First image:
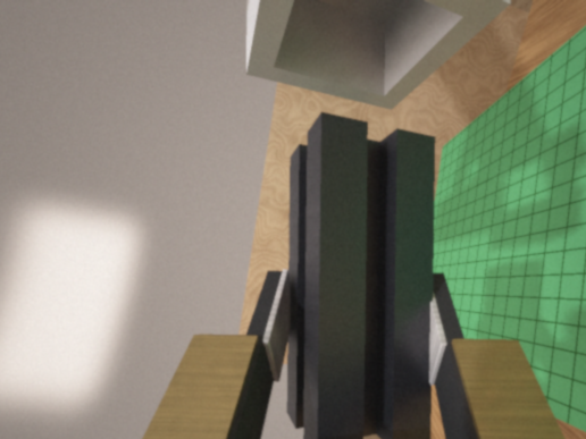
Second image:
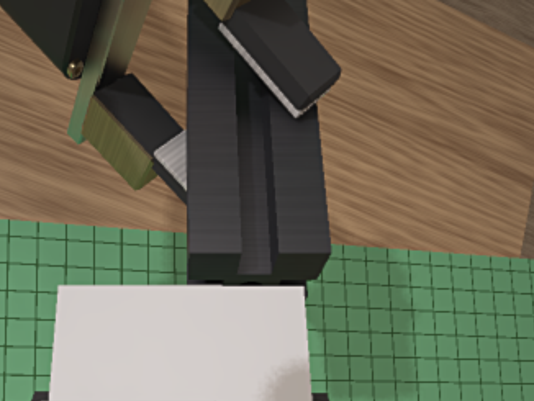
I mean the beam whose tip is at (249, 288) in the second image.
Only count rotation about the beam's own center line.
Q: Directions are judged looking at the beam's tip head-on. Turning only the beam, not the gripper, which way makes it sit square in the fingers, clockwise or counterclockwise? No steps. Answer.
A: Clockwise
